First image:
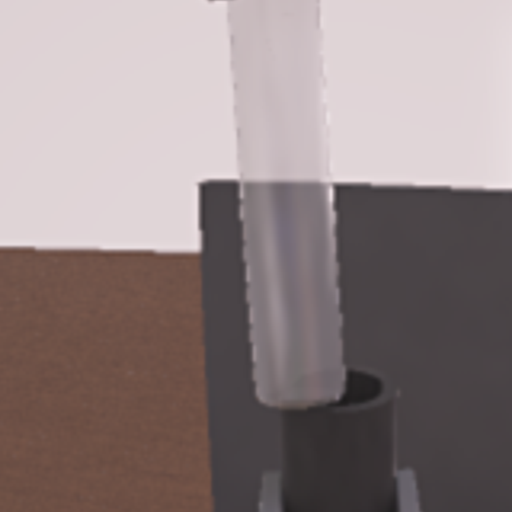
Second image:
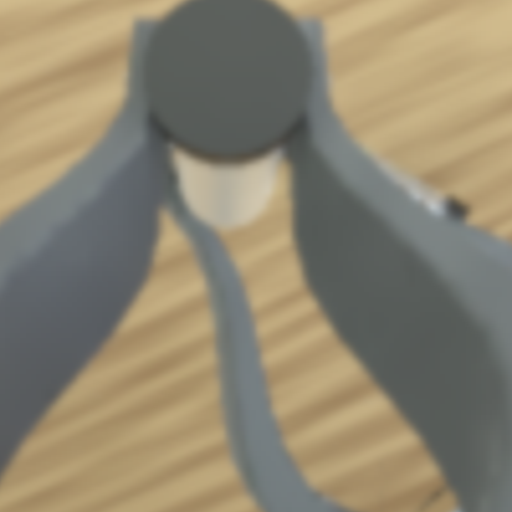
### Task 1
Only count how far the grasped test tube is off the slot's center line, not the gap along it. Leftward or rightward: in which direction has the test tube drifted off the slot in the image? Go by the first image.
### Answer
Leftward

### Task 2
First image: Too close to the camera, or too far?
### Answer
Too close.

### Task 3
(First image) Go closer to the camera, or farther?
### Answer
Farther.

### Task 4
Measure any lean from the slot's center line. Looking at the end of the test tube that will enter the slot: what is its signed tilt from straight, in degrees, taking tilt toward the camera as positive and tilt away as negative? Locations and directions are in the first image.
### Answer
9.4°

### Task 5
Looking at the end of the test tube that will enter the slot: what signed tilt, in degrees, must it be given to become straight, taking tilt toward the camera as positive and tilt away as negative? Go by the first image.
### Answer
-9.4°

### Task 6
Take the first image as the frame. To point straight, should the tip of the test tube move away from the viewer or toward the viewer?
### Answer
away

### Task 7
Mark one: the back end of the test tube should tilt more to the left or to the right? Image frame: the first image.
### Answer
right

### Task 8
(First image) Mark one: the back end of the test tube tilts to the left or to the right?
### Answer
left

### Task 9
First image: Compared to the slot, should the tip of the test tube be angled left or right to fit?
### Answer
Left.
